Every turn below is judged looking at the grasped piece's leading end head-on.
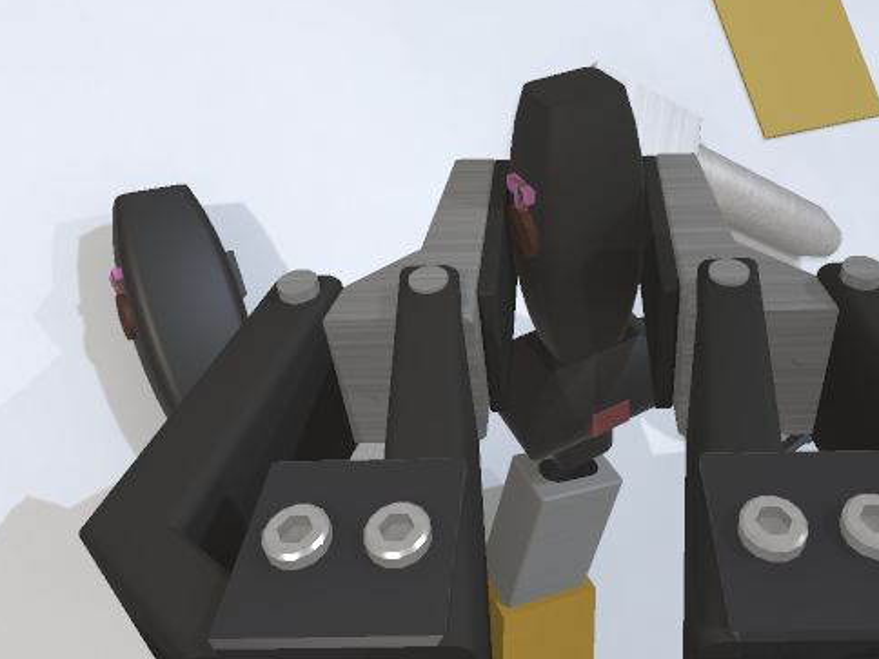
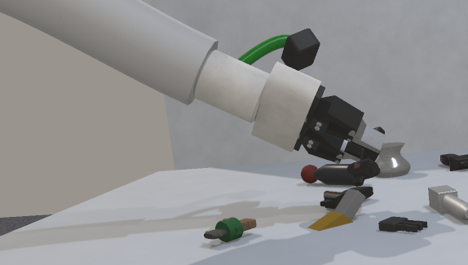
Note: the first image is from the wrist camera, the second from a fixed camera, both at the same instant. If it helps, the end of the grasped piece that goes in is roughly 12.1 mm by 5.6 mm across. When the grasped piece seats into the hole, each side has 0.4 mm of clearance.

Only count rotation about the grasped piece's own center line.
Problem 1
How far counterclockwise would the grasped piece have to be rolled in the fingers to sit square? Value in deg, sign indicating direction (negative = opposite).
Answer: 30.0
